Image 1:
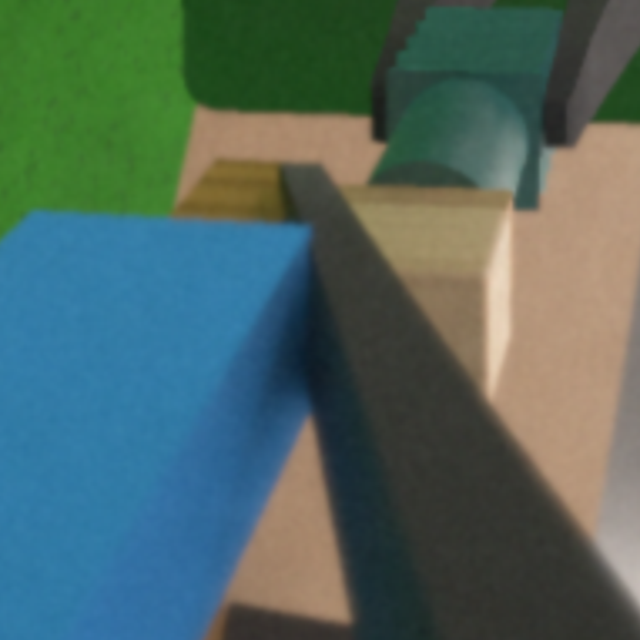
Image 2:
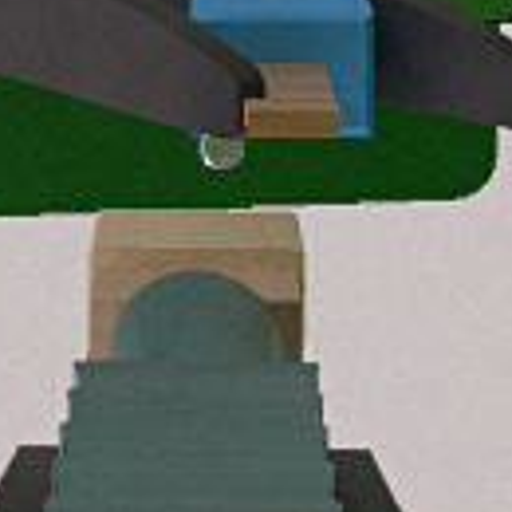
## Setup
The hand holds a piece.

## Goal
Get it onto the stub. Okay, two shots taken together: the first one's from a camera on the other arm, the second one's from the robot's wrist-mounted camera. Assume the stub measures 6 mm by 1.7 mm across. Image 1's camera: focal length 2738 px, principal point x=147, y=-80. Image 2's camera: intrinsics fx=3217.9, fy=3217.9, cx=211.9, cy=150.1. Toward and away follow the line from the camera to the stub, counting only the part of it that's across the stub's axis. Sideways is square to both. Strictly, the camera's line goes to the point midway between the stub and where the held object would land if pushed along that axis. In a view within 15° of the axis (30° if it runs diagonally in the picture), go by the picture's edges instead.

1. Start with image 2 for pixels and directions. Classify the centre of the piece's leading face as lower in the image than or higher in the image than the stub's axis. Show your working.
Leading end at x=196, y=274, stub at x=293, y=124
Gap along the axis ≈ 0.7 mm
Pushed straight on, it lands at x=196, y=272
Its miss has a component of 148.2 px toward the bottom of the picture
Scale that way ≈ 15.4 px/mm
Offset = 148.2 / 15.4 = 9.6 mm
Final answer: lower
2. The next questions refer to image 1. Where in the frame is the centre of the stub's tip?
x=268, y=174
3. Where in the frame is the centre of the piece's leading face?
x=375, y=342
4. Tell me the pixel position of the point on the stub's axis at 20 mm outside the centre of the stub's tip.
x=318, y=103
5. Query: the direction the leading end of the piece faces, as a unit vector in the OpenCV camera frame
[-0.21, 0.14, -0.97]
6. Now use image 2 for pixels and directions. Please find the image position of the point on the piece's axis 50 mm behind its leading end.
x=194, y=454
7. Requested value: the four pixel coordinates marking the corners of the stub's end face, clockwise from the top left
x=246, y=111, x=339, y=111, x=339, y=137, x=246, y=137
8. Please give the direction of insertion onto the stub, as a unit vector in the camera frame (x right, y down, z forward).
[0.00, -0.14, 0.99]
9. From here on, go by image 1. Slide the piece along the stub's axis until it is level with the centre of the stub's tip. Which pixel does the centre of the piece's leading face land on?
x=373, y=345
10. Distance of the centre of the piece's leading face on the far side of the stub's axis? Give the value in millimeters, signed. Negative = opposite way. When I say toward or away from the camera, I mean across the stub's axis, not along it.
5.7
